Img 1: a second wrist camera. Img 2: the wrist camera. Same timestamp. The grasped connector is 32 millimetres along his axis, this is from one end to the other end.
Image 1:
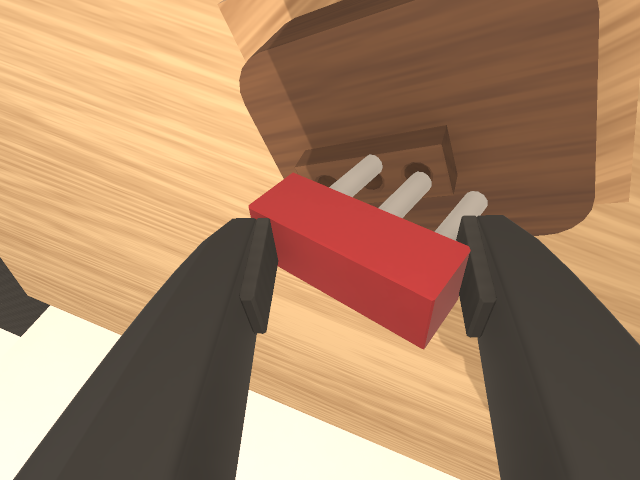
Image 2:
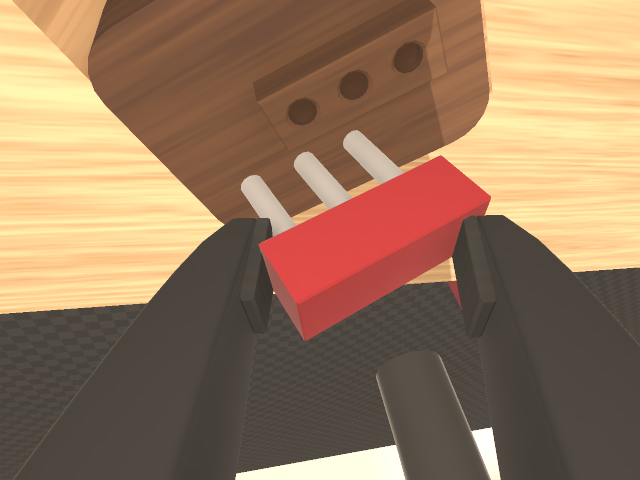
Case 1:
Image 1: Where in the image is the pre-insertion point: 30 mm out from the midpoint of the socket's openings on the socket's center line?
[332, 270]
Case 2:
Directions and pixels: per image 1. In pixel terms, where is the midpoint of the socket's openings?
[369, 181]
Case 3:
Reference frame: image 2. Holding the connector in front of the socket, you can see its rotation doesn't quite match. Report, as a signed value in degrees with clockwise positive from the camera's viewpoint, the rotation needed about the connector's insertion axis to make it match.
-19 degrees
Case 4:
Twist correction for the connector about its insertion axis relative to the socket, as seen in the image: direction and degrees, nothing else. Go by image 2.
counterclockwise 19°
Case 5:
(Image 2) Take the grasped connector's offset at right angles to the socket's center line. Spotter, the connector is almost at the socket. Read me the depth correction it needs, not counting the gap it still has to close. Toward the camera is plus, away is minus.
+5 mm
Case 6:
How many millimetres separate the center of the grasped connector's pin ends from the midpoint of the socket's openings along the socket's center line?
9 mm
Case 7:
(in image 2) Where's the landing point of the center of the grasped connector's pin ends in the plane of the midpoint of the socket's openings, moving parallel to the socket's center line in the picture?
[296, 137]
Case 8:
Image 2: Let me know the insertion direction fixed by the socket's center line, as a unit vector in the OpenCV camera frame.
[-0.20, -0.75, 0.63]
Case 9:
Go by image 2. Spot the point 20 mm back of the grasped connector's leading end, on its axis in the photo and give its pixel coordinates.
[357, 223]
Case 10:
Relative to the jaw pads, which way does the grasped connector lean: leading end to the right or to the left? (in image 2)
Left
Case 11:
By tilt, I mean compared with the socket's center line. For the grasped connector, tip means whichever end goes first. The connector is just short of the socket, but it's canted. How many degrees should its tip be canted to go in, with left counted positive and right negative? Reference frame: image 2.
-17°
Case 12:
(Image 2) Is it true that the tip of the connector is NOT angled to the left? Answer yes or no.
no
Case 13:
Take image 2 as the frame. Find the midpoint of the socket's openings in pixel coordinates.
[355, 87]
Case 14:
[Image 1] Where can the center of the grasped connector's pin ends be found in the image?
[421, 181]
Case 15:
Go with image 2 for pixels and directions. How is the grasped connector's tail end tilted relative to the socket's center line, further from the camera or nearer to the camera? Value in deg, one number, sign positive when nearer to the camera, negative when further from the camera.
-7
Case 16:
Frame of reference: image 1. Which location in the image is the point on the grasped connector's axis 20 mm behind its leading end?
[369, 234]
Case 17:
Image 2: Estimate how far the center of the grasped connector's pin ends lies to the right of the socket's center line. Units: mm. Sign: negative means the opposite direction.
-15
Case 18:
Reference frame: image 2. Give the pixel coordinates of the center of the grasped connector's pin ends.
[303, 161]
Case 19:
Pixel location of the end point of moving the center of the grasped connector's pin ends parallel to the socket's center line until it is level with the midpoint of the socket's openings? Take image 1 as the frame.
[428, 158]
